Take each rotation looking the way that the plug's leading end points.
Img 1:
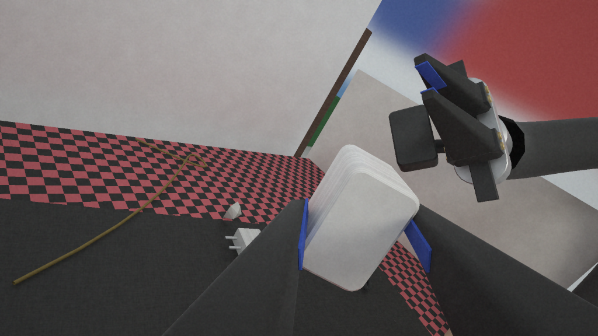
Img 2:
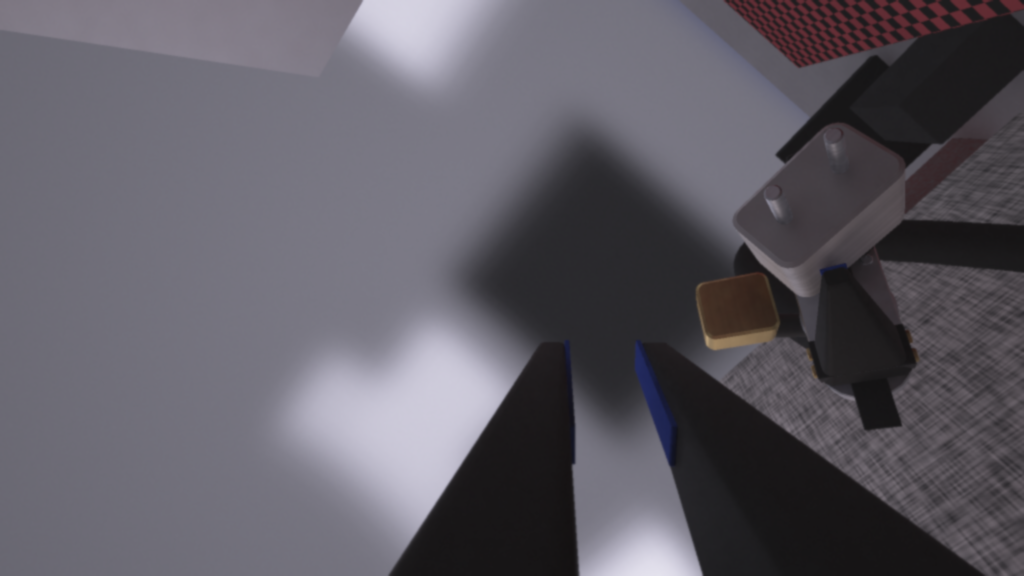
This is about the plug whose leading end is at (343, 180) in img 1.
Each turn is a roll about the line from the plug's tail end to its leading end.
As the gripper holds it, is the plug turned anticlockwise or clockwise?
Clockwise
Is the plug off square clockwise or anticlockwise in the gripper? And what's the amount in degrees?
30° clockwise
